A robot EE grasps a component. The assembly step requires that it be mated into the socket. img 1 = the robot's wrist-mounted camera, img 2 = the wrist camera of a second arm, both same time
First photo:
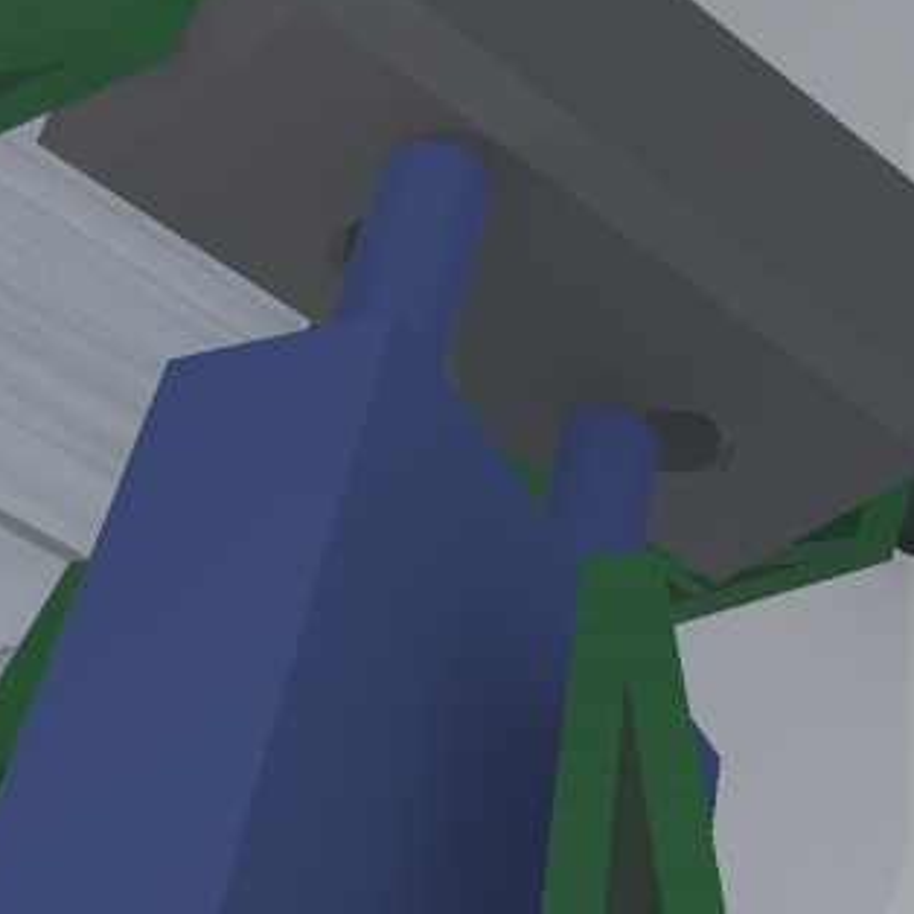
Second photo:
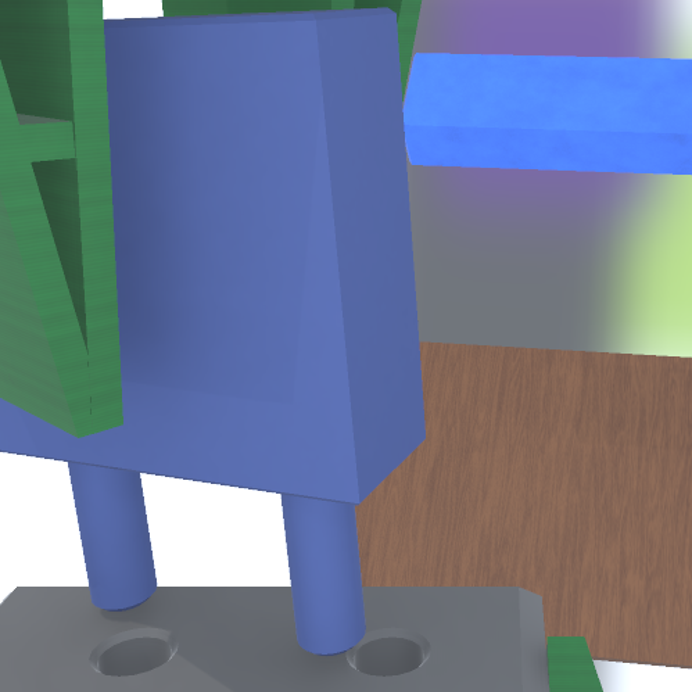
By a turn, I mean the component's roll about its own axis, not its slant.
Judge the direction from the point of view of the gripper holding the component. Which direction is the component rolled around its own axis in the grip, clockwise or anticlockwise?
Anticlockwise

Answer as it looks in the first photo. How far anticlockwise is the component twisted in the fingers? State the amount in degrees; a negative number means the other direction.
19

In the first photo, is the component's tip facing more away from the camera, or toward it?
Away
